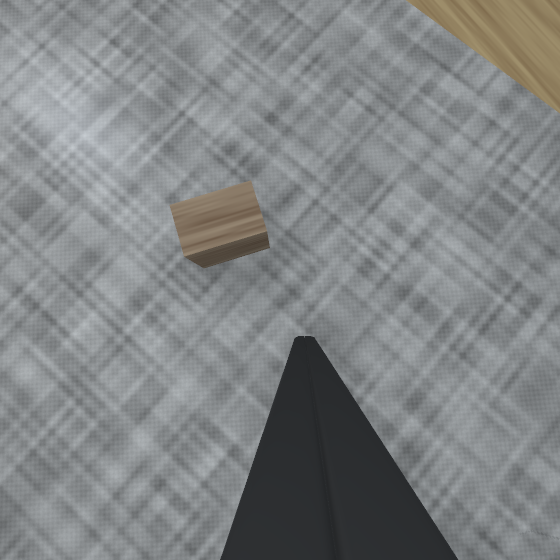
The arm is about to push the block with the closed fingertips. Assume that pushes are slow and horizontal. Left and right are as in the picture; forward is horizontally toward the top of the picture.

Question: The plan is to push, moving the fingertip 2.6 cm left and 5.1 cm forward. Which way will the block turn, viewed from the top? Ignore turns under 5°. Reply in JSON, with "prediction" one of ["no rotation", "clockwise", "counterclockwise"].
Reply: {"prediction": "counterclockwise"}

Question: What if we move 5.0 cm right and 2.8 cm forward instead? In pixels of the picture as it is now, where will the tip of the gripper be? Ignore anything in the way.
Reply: (413, 276)
